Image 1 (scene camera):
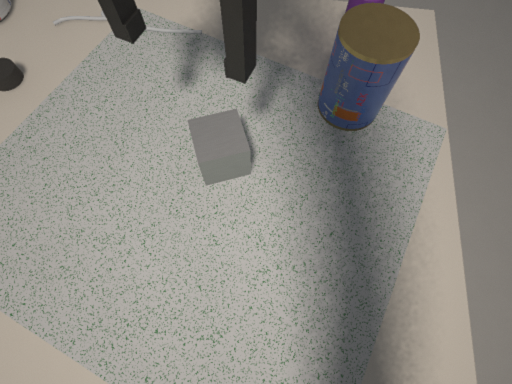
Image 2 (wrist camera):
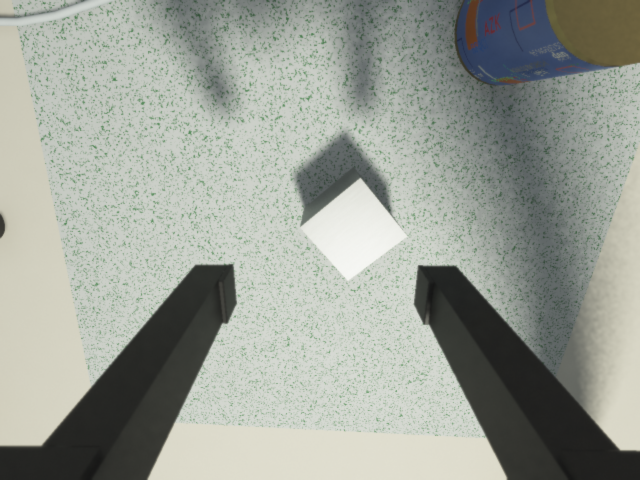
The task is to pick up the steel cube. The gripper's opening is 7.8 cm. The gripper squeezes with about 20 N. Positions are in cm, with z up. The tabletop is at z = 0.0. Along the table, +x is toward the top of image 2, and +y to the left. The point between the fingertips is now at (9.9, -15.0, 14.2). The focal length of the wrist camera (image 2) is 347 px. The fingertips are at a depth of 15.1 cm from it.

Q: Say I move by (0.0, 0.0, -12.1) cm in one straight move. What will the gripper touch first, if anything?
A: The steel cube
